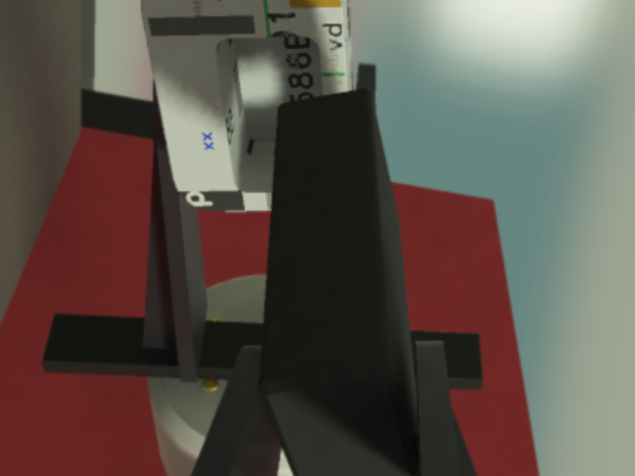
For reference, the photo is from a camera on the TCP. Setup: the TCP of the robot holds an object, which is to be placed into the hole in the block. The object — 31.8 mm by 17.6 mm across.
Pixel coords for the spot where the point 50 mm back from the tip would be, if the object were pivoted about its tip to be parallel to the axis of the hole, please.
(329, 322)
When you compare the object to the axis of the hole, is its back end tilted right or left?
Right
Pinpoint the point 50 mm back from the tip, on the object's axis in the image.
(345, 342)
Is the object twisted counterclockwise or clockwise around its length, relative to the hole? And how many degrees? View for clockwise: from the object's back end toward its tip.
Counterclockwise, 9°
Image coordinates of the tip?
(341, 164)
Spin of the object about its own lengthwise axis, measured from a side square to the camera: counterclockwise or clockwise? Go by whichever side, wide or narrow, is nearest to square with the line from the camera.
Counterclockwise
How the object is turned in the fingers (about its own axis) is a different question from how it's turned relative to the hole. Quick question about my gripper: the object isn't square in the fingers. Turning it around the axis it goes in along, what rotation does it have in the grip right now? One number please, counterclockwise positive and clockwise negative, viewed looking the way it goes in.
8°
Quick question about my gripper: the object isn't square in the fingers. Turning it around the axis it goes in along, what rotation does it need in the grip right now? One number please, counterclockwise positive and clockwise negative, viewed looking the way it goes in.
-8°
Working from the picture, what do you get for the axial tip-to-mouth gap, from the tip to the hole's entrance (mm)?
18.5 mm
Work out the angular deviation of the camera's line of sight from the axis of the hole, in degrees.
27°
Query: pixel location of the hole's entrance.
(274, 119)
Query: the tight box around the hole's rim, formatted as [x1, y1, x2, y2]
[212, 36, 330, 193]
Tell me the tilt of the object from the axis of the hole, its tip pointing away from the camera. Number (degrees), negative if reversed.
-4
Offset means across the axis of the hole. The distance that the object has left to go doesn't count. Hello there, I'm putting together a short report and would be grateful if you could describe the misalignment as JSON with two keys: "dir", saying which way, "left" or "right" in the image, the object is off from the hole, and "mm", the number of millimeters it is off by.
{"dir": "right", "mm": 14.3}
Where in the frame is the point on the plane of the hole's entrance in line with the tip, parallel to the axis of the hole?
(344, 121)
